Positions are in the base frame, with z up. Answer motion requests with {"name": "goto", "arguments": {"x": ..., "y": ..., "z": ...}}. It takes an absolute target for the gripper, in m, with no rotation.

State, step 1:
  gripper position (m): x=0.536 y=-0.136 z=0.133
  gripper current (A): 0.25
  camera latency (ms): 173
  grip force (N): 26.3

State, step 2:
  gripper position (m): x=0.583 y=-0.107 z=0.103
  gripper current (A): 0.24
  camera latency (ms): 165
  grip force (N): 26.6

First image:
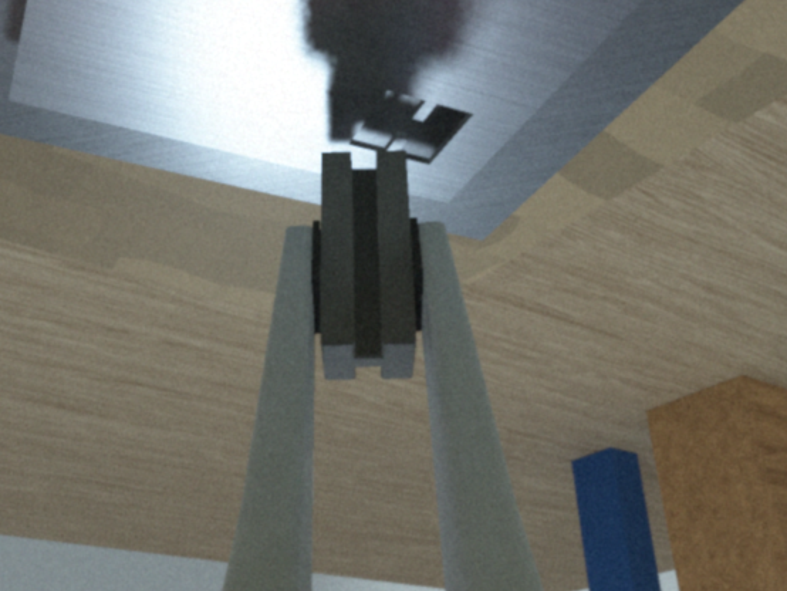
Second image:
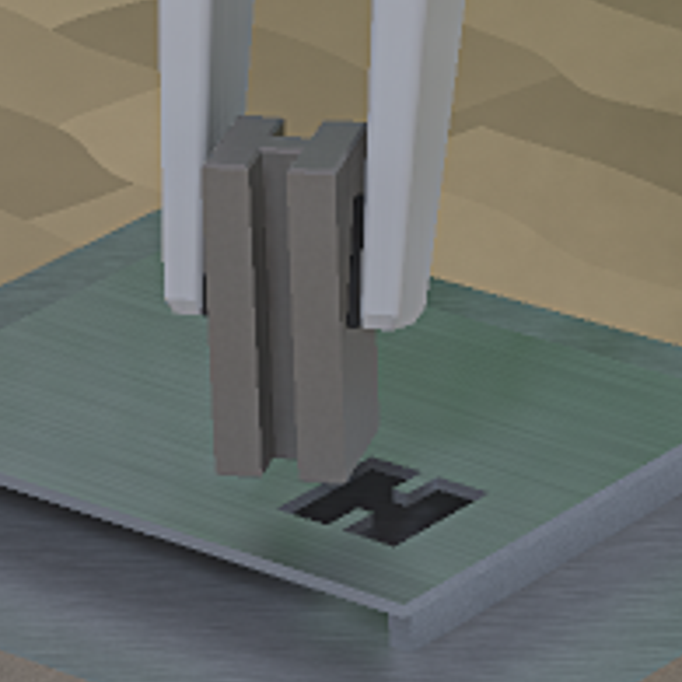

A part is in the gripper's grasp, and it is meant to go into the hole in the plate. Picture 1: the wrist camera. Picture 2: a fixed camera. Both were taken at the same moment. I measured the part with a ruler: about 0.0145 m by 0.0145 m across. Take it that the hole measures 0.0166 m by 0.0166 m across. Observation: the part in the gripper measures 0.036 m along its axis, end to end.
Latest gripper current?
0.24 A
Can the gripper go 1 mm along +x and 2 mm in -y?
{"name": "goto", "arguments": {"x": 0.584, "y": -0.109, "z": 0.103}}
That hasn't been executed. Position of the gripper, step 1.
x=0.536 y=-0.136 z=0.133
